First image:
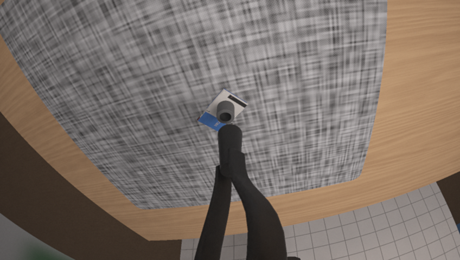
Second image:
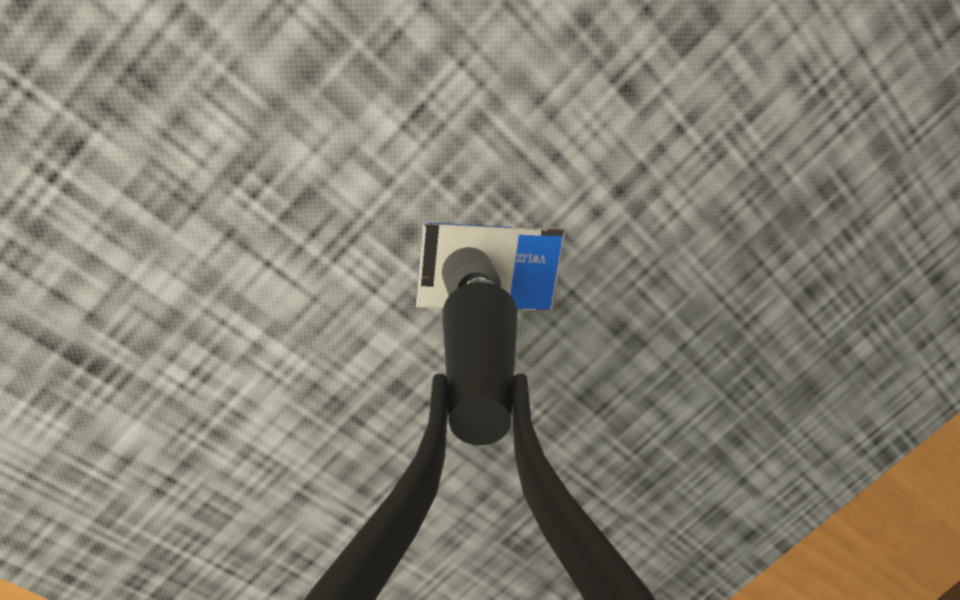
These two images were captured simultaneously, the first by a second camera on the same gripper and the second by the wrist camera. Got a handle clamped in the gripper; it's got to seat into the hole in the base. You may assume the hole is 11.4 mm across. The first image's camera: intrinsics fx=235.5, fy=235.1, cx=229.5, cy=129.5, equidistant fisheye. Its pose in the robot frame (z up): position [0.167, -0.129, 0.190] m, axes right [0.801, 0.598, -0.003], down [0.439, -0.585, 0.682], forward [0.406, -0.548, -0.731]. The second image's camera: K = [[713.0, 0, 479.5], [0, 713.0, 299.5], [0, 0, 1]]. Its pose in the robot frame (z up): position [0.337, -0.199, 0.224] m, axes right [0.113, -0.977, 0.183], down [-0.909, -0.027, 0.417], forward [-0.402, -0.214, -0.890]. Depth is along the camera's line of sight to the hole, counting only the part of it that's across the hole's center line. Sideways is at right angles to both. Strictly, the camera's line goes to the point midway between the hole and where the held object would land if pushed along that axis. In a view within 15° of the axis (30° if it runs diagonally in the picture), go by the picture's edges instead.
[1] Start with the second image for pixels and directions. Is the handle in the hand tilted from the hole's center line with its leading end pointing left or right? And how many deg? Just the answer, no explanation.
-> Right, 11.9 degrees
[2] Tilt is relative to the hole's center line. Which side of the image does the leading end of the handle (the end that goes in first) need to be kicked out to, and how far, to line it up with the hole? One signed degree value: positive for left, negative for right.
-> 11.9°
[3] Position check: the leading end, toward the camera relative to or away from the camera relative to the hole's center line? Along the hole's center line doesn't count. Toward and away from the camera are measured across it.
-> Toward
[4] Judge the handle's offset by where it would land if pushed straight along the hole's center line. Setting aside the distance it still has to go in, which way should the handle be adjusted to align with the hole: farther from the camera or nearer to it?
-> Farther
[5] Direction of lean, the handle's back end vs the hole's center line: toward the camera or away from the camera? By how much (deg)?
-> Away, 1.4 degrees
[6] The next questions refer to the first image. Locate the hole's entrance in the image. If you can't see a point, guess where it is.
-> [225, 117]
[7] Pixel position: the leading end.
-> [229, 126]
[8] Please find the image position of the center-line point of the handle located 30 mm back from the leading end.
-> [230, 145]
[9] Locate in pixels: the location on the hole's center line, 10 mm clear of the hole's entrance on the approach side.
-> [225, 124]
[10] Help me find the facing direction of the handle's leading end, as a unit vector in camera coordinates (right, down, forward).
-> [0.00, -0.52, 0.86]
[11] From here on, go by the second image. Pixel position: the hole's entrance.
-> [474, 288]
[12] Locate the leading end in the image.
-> [480, 290]
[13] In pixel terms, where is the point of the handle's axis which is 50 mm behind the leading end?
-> [480, 393]
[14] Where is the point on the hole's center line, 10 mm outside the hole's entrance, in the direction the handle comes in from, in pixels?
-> [480, 301]
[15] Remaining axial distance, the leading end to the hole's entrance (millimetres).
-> 12 mm
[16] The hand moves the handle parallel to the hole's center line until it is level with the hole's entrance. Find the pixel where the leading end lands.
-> [473, 275]
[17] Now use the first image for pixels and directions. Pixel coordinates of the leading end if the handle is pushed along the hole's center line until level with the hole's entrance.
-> [229, 118]
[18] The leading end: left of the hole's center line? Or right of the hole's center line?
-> Right
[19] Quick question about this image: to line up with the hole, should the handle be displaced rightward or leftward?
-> It should be displaced leftward.
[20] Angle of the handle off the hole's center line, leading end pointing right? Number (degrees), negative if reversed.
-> -0.2
